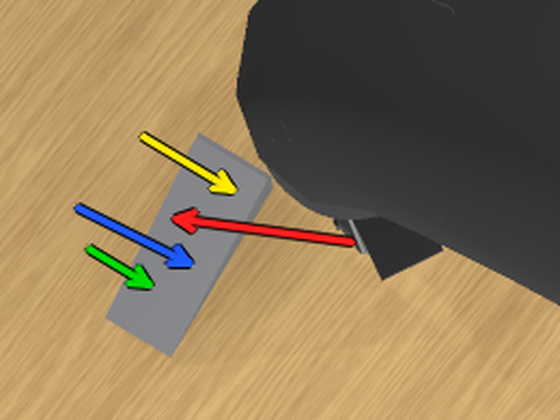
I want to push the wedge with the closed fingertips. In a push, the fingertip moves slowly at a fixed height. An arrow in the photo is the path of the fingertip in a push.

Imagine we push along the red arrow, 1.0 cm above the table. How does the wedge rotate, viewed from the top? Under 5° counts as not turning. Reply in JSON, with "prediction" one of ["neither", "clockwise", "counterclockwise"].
{"prediction": "counterclockwise"}
